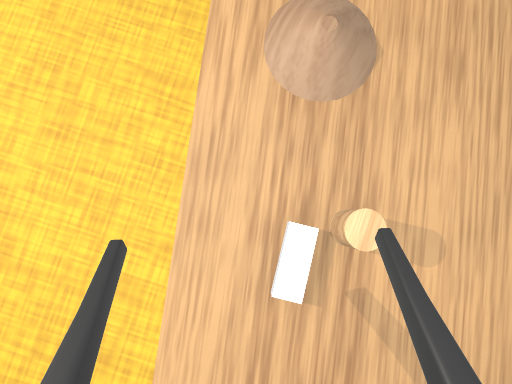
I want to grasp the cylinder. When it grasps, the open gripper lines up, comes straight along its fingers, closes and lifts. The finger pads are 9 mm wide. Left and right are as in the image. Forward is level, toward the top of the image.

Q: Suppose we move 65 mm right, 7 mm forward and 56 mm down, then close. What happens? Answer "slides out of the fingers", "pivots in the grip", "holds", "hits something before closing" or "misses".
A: holds

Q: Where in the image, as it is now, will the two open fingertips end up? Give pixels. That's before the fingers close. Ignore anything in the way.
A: (272, 224) and (447, 217)

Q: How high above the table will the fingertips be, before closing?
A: 31 mm
